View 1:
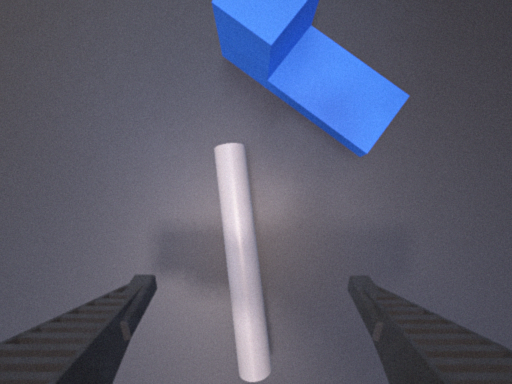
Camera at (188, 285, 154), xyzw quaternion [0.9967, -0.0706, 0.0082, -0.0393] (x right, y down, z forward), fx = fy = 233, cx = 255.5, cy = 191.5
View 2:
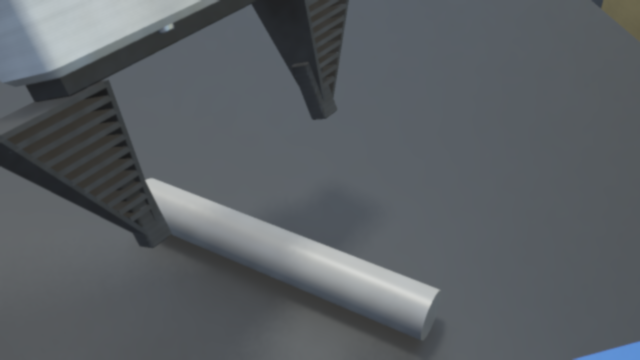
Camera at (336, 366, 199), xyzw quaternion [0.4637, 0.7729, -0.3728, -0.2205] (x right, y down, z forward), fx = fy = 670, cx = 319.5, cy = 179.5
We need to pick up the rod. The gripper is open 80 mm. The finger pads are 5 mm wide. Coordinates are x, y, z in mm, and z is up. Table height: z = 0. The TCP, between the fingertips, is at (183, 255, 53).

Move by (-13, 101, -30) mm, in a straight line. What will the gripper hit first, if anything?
Nothing
